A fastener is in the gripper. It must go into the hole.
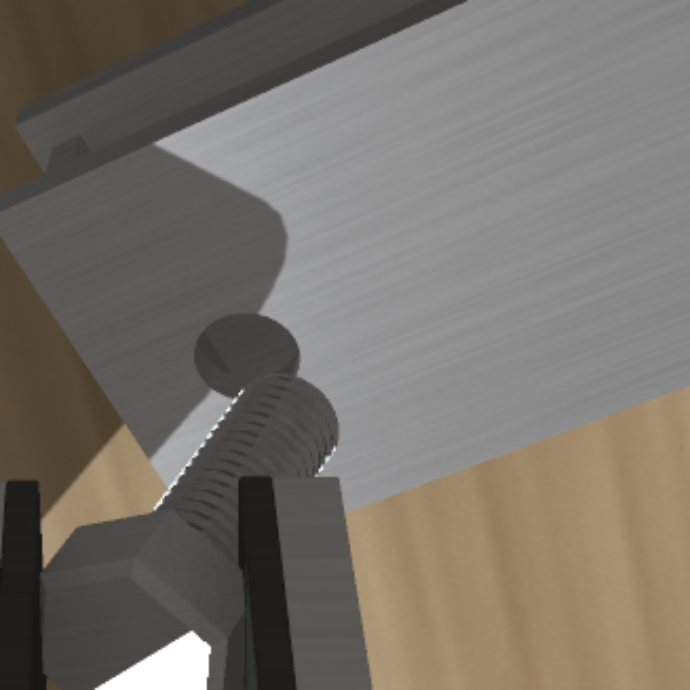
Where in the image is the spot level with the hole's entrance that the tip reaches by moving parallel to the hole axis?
(296, 228)

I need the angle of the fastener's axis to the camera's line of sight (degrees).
36.8°

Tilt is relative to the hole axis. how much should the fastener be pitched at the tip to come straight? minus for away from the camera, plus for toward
+2.9°

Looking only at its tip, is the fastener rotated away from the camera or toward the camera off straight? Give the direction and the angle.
Away from the camera, 2.9°

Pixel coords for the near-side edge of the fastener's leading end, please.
(292, 373)

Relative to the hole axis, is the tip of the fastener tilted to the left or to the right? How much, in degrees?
Right, 18.5°

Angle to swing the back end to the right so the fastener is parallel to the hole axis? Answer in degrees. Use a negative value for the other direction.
18.5

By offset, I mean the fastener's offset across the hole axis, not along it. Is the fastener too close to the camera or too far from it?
Too close

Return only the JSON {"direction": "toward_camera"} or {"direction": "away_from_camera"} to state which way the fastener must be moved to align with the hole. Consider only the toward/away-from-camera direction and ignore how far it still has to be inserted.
{"direction": "away_from_camera"}

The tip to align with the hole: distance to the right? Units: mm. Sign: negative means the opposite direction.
-4

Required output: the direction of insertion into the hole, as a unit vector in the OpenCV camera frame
[0.13, -0.48, 0.87]

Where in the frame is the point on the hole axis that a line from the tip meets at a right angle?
(232, 558)

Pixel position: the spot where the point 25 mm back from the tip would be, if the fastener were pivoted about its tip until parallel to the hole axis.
(279, 654)

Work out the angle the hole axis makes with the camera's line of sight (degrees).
34.2°

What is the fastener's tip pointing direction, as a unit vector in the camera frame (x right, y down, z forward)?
[0.44, -0.39, 0.81]

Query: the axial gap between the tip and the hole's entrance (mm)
27 mm

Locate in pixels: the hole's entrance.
(247, 357)

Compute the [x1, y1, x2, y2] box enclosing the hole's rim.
[194, 312, 300, 400]

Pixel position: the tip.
(289, 418)

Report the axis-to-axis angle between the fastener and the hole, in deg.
18.8°
